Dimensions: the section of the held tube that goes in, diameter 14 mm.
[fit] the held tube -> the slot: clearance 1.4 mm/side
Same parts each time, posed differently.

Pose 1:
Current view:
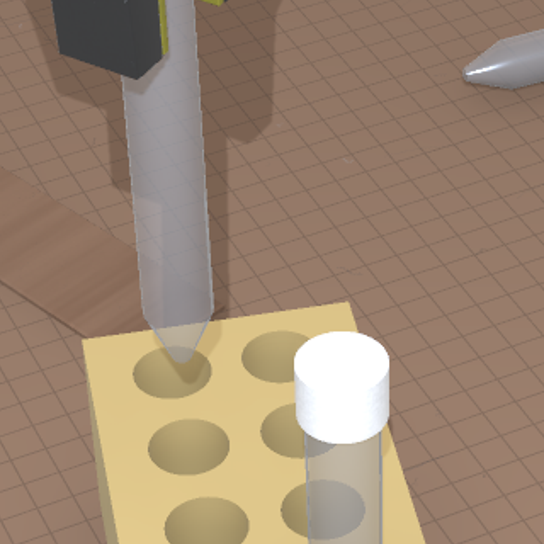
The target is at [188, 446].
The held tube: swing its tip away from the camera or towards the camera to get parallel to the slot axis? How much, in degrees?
0 degrees

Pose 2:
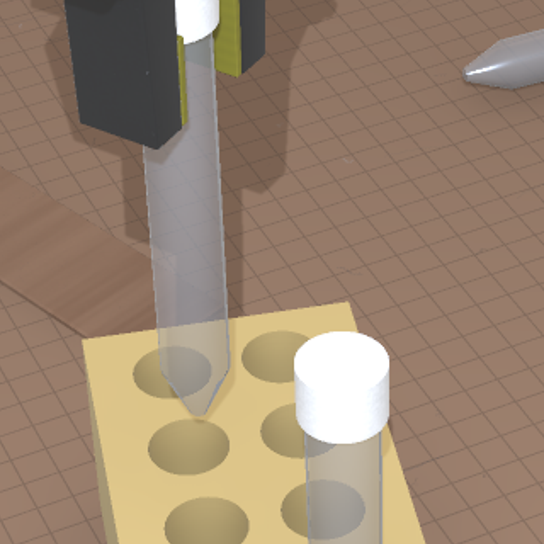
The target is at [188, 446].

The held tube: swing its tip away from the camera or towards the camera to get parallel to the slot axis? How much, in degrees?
1 degree towards

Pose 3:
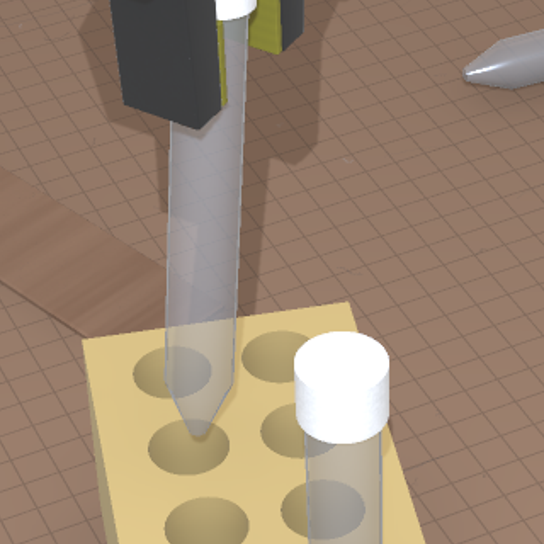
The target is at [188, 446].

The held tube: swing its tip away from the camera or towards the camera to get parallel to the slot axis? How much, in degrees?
9 degrees away

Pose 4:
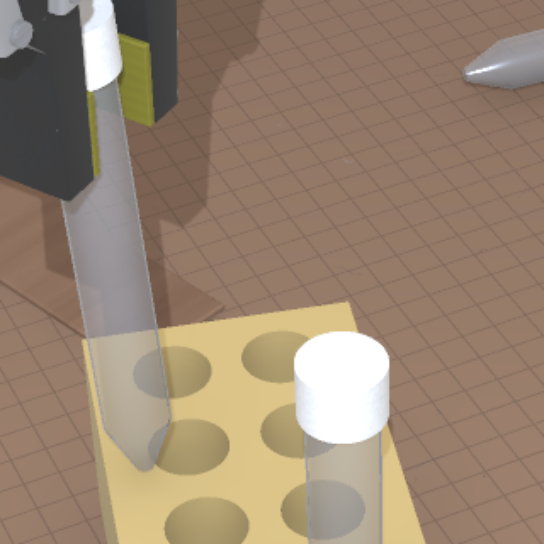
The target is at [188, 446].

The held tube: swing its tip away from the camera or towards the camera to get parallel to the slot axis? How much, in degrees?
3 degrees away

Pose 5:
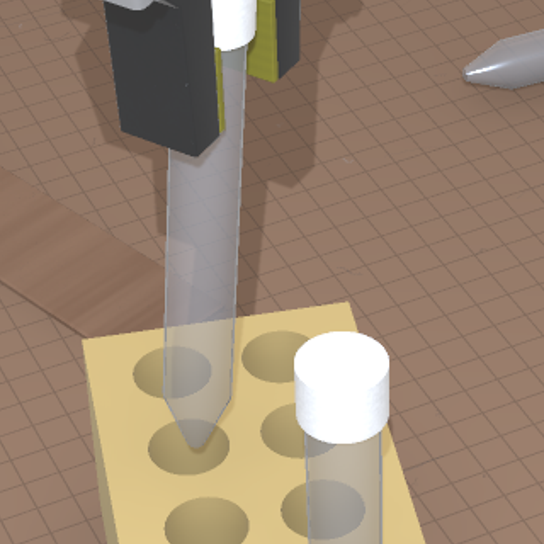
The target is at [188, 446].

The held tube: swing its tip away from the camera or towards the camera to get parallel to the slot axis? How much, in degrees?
5 degrees away

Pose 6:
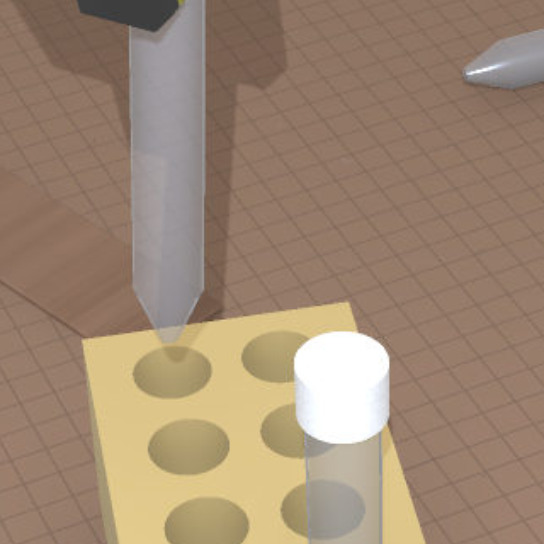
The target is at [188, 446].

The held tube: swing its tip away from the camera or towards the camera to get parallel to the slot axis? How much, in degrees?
6 degrees away

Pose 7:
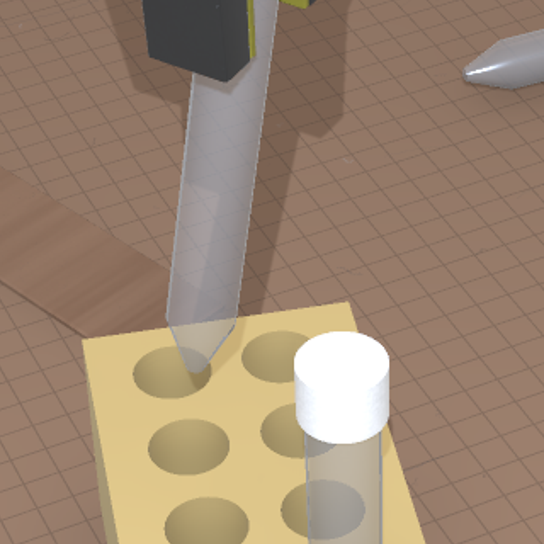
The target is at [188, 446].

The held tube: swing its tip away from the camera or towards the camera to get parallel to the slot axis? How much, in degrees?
2 degrees away

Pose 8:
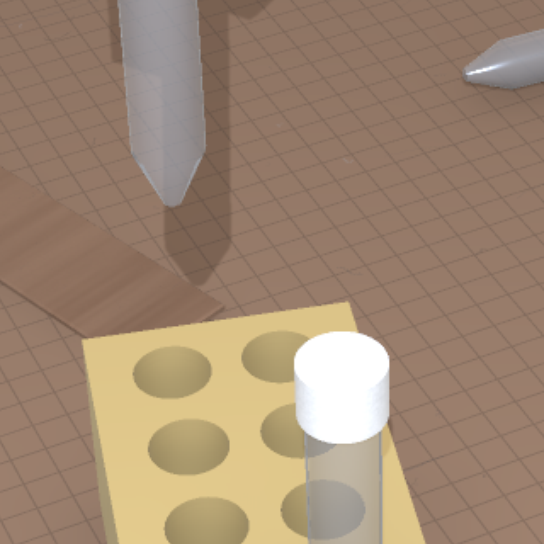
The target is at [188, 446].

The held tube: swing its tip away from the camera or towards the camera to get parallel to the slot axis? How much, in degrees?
0 degrees
